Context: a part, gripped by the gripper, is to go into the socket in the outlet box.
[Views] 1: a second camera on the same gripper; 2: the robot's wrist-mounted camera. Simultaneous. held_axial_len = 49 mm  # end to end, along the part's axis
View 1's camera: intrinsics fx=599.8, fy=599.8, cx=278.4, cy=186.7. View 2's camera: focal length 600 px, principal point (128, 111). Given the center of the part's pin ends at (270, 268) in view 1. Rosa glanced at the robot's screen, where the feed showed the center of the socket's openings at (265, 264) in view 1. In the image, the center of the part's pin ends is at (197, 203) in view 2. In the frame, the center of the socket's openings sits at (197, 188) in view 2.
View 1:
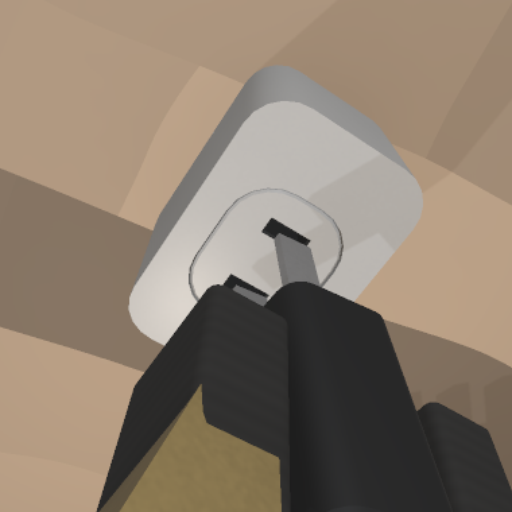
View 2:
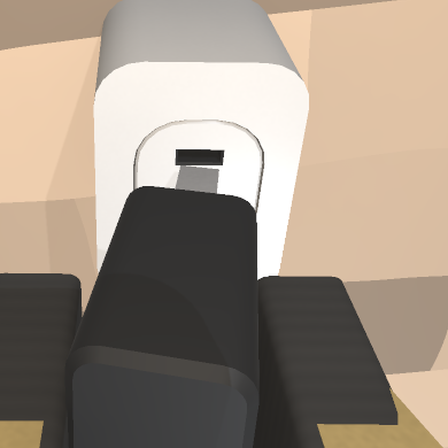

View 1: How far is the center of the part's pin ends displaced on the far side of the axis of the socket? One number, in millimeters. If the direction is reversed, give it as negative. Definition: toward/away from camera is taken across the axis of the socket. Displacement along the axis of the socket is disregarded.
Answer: -0.8
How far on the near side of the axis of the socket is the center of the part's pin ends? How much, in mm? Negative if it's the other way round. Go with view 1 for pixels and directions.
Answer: +0.8
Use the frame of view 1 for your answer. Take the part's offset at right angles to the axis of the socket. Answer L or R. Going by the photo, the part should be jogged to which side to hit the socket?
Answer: L
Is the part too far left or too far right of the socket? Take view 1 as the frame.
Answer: right
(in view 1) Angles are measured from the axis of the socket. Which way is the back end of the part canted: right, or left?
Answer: It's canted right.
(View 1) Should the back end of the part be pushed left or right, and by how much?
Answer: Left, 4°
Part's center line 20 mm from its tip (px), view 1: (285, 363)
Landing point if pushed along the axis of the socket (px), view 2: (195, 193)
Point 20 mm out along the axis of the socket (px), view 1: (267, 334)
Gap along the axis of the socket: 2.8 mm
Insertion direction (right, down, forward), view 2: [0.00, -0.50, 0.87]
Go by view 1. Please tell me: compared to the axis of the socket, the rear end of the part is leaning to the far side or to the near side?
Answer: Far side
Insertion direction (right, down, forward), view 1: [-0.04, -0.37, 0.93]
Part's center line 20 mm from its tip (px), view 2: (185, 278)
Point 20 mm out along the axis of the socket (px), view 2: (210, 274)
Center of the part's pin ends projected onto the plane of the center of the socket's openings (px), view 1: (269, 260)
